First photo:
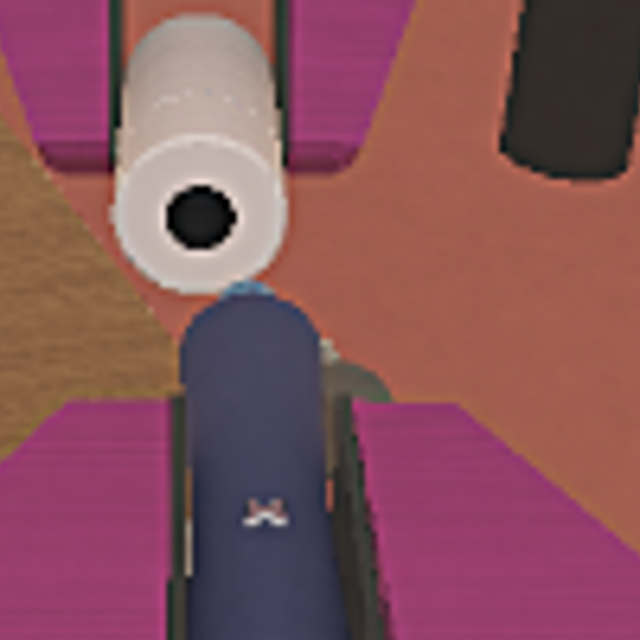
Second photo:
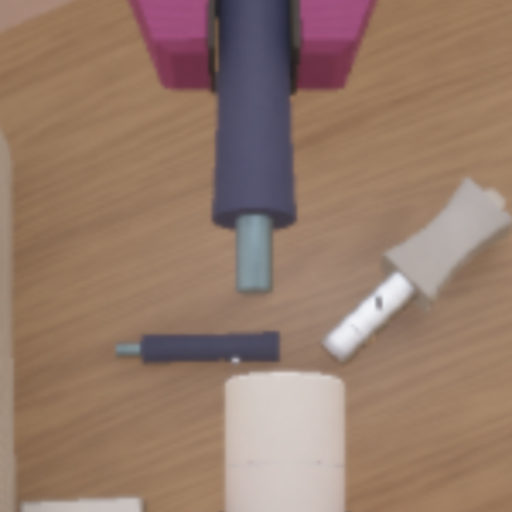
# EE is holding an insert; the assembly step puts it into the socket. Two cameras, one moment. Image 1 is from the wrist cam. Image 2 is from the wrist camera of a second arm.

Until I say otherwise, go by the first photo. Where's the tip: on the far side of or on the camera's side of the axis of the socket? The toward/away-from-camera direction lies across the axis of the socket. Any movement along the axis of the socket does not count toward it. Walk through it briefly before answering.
The first photo: tip at (247, 305), socket at (200, 218)
The second photo: tip at (254, 291), socket at (284, 381)
Let g be the gap along the axis, d the offset away from the first photo's camera, and s the offset to the right in the first photo
s ≈ 3.0 mm
In the first photo it looks 5.9 mm out along the axis: 0.38 g + 0.92 d - 0.02 s = 5.9
In the second photo it looks 9.7 mm out along the axis: 0.99 g - 0.15 d + 0.01 s = 9.7
Solving: g = 10.1 mm, d = 2.3 mm
Answer: far side

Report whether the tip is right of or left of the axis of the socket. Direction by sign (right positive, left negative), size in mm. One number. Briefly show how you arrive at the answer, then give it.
Tip at (247, 305), socket at (200, 218)
Gap along the axis ≈ 10.1 mm
Pushed straight in, it lands at (244, 246)
Its miss has a component of 42.6 px right
Scale that way ≈ 14.05 px/mm
Offset = 42.6 / 14.05 = 3.0 mm
Answer: 3.0

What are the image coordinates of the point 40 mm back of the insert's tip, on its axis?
(266, 631)

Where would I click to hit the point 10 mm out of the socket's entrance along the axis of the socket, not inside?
(201, 275)

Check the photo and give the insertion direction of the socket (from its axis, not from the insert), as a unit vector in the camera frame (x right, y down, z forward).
[-0.01, -0.55, 0.83]

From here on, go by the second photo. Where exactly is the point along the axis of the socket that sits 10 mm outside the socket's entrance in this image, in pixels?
(284, 288)

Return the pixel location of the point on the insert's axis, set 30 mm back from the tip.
(253, 39)

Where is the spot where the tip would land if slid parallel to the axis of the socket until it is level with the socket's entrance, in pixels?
(254, 384)

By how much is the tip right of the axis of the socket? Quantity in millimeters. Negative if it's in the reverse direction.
-3.2

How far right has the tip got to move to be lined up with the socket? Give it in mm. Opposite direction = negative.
3.2
